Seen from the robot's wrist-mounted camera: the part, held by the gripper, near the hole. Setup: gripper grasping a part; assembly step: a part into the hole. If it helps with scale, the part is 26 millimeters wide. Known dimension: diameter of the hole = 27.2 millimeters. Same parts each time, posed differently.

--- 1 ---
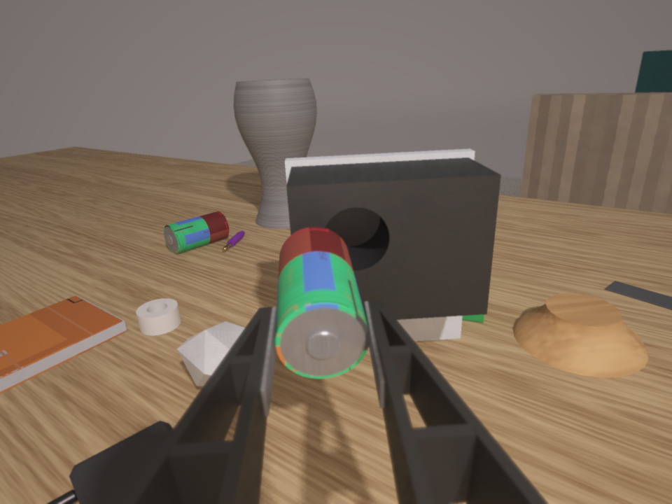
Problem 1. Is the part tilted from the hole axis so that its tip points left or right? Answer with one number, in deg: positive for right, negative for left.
-2

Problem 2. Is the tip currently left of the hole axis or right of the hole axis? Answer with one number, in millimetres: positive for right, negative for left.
-17.1

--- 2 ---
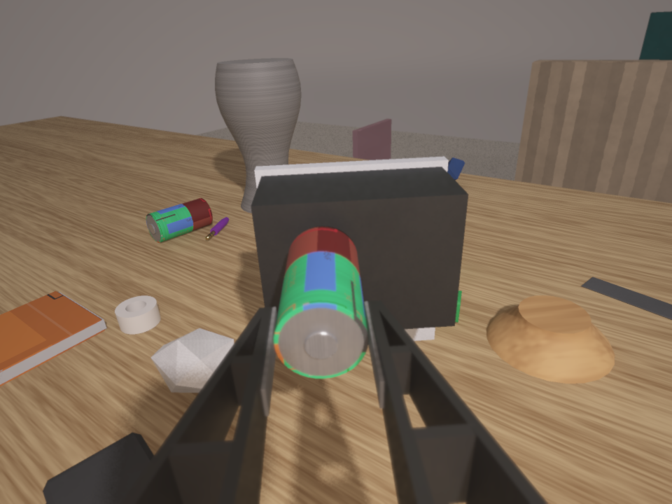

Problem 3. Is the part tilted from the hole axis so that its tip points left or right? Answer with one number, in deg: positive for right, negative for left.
2

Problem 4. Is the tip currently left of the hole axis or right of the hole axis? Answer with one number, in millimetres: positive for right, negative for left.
-0.2

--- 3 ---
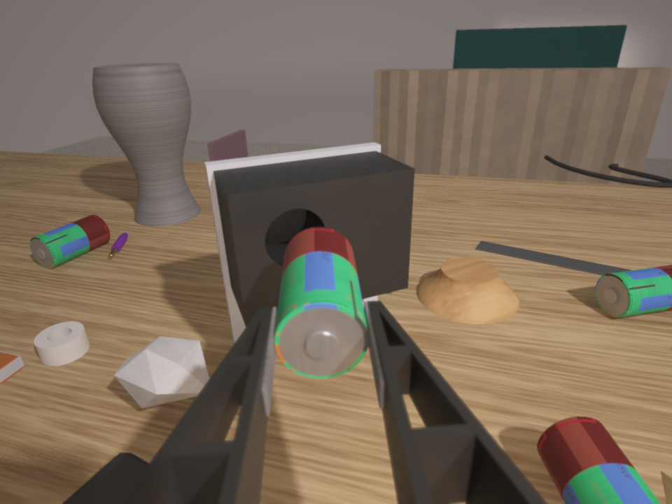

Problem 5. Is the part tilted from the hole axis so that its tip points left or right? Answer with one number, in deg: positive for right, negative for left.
19

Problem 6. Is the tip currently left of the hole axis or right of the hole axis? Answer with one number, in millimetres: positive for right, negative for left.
1.1

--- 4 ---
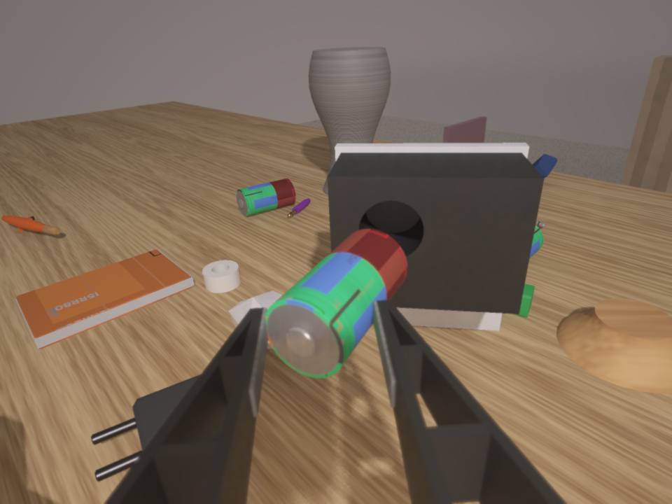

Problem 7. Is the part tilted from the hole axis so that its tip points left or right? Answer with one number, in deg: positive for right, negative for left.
19

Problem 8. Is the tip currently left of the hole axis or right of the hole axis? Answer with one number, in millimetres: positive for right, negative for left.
-5.0

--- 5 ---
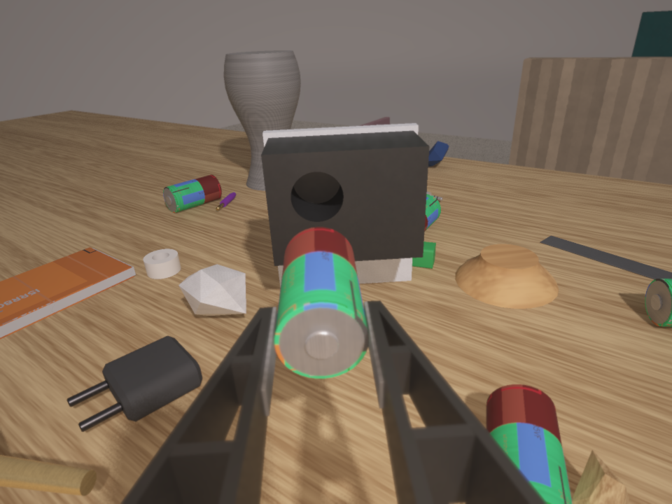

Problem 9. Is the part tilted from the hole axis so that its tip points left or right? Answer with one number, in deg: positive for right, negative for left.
0

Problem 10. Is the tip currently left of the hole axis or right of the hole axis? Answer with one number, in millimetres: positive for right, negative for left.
0.0

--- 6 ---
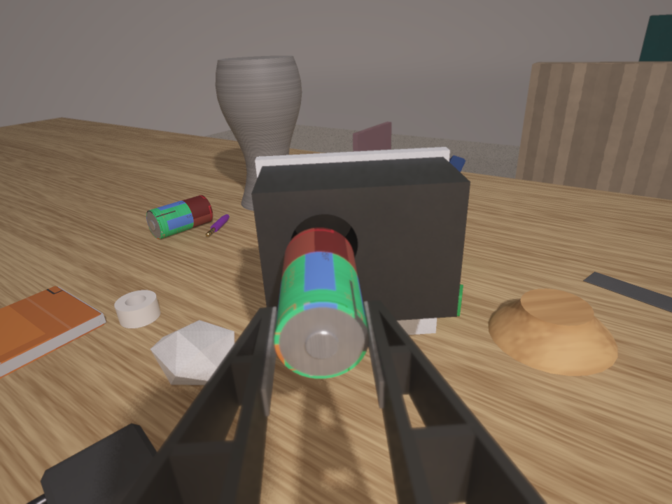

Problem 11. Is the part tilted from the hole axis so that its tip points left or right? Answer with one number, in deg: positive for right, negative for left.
0

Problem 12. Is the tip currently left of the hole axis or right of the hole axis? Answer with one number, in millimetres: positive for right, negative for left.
-2.1
